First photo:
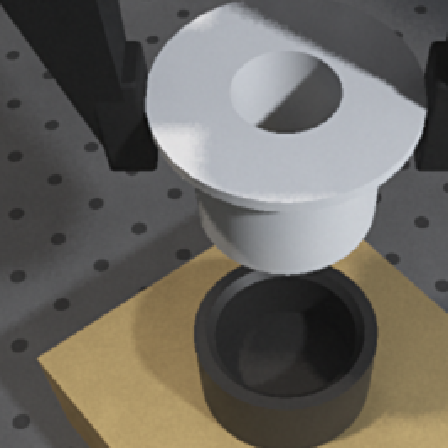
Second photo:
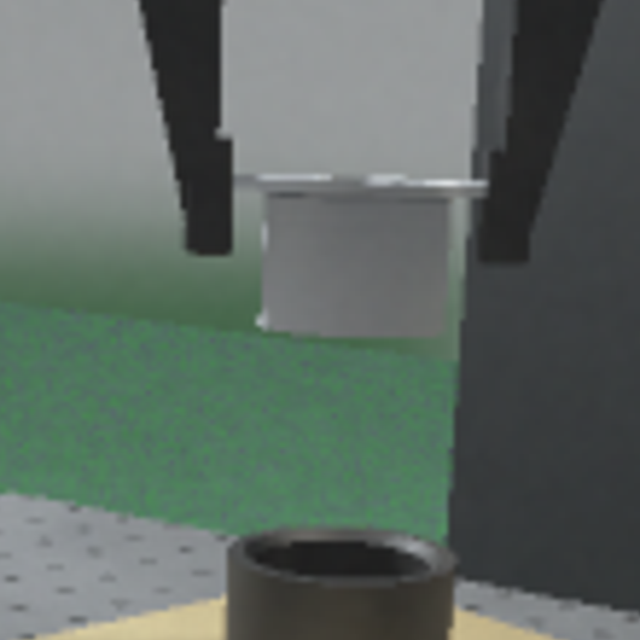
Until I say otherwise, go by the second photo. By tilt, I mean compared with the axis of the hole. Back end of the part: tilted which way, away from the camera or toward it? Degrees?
Away from the camera, 3°
